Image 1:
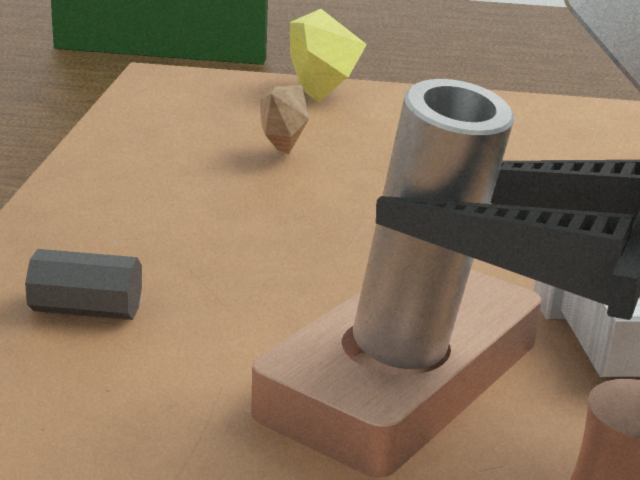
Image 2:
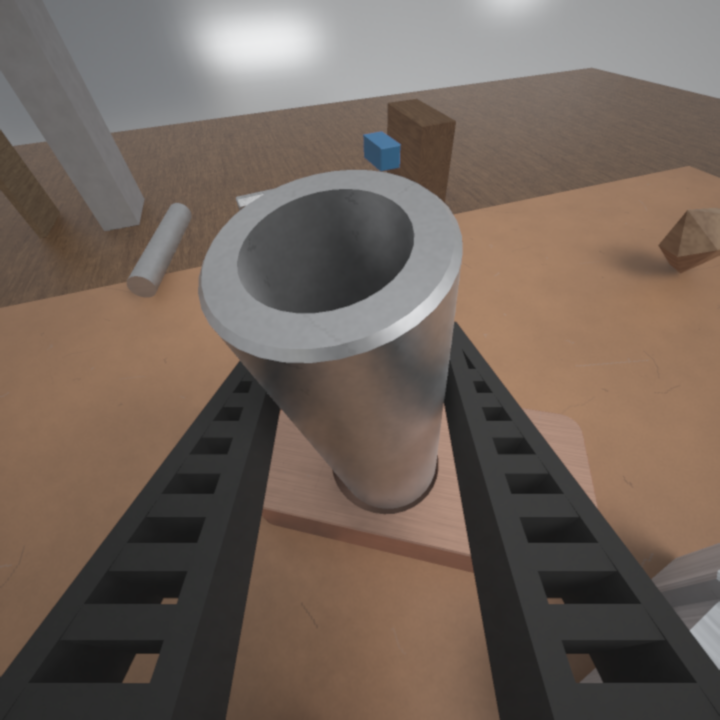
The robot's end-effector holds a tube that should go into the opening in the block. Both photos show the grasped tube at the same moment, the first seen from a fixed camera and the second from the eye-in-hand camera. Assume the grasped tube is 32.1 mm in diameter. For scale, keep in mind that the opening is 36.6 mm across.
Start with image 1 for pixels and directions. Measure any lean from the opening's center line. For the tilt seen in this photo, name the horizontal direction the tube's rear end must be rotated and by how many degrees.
Left, 6.9°
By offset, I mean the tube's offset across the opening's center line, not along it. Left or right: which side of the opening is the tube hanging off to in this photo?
right
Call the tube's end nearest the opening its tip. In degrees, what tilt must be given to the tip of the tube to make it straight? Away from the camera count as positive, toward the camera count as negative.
-8.5°
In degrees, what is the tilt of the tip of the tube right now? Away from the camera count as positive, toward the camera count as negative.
+8.5°
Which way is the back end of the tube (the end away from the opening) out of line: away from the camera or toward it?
Toward it
